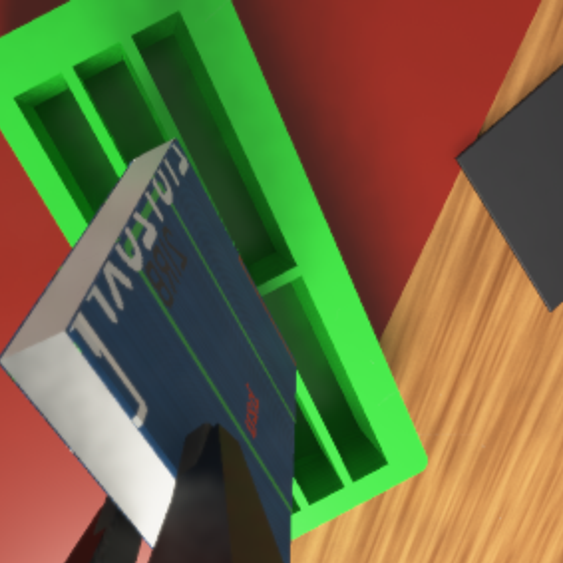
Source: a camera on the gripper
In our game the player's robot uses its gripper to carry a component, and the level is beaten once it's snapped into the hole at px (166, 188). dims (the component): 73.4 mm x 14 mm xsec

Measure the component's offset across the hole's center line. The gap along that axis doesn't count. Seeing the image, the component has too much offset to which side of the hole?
The right

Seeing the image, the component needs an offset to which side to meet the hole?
The left

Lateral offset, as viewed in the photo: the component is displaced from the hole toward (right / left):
Right

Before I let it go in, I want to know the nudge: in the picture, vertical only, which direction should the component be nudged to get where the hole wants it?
Up

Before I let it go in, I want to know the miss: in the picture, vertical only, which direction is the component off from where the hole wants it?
Down

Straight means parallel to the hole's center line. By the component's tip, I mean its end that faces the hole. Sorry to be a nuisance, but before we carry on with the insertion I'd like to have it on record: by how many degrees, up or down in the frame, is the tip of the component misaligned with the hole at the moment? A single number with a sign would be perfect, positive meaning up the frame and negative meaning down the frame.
+15°

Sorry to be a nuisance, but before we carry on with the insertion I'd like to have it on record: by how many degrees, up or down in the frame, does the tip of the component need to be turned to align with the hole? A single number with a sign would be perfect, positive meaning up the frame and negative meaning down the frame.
-15°

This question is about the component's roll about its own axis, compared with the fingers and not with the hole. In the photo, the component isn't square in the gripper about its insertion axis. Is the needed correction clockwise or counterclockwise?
Counterclockwise

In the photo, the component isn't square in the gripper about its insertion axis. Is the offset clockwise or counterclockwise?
Clockwise

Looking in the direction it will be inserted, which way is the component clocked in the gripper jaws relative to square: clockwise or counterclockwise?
Clockwise

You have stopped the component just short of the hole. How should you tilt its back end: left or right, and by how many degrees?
Right, 12°

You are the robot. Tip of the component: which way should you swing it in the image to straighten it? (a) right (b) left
b
